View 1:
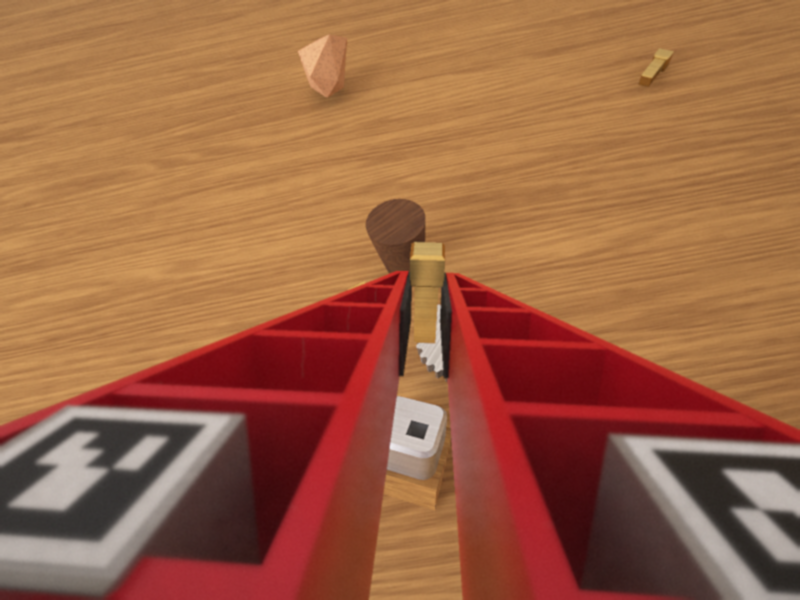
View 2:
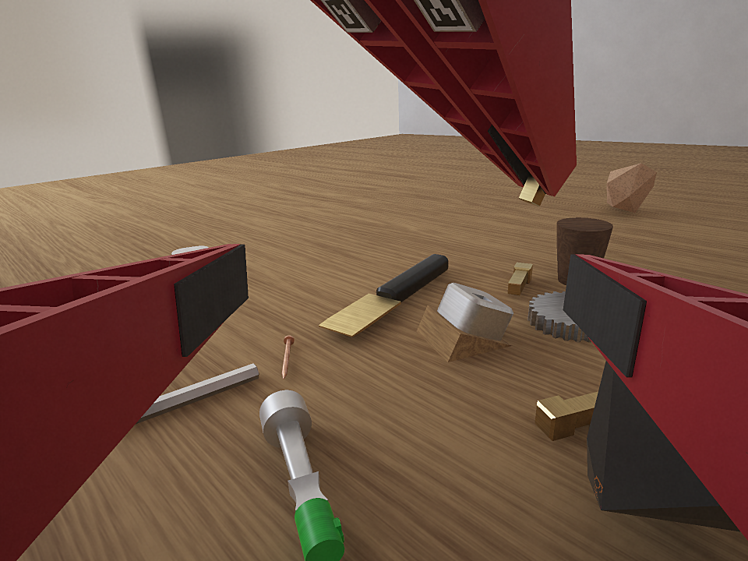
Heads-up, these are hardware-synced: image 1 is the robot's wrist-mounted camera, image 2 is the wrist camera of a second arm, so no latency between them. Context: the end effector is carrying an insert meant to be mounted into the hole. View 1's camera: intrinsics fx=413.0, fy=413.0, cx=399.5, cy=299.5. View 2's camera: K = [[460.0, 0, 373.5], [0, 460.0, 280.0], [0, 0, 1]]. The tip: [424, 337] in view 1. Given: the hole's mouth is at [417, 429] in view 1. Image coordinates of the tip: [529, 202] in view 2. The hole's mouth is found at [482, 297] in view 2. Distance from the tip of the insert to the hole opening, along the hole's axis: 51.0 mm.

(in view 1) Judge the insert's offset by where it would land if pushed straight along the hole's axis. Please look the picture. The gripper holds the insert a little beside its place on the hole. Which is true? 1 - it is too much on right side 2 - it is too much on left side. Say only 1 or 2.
1
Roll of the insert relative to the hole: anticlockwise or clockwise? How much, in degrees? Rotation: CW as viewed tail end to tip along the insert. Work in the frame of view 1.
15 degrees anticlockwise
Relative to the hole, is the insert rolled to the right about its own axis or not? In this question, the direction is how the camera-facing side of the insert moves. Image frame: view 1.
Yes
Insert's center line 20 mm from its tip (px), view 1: [426, 290]
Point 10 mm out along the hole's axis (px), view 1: [417, 414]
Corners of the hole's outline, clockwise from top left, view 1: [411, 420], [429, 424], [423, 439], [405, 434]
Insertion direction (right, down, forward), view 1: [0.01, 0.82, 0.57]
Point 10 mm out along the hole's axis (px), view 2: [490, 279]
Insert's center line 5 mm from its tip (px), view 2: [533, 192]
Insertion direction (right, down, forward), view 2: [-0.36, 0.91, 0.21]
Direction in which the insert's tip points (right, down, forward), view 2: [-0.36, 0.91, 0.21]
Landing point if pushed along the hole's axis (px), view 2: [485, 299]
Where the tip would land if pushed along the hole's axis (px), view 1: [421, 429]
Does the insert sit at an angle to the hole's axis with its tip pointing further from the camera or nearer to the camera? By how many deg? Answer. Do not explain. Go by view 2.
0 degrees
